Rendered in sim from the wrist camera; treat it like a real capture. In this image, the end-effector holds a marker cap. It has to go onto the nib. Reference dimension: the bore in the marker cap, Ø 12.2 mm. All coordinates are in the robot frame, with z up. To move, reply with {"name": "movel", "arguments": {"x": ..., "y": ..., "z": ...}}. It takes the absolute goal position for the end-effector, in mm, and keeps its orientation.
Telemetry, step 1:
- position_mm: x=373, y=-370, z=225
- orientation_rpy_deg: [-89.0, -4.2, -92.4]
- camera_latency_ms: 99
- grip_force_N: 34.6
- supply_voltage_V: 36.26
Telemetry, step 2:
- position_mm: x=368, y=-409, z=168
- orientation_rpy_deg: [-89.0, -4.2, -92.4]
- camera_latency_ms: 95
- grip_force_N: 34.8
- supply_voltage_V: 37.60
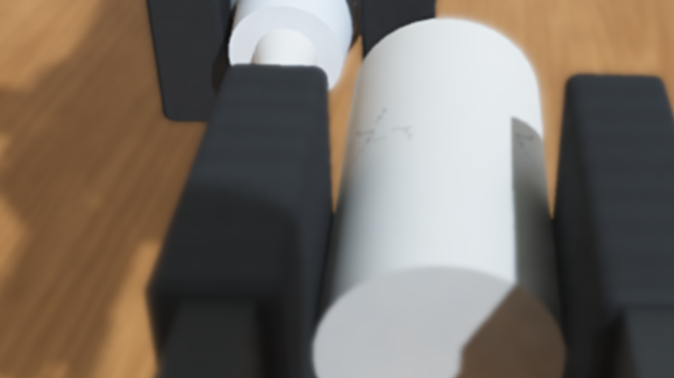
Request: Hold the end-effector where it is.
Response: {"name": "movel", "arguments": {"x": 368, "y": -409, "z": 168}}
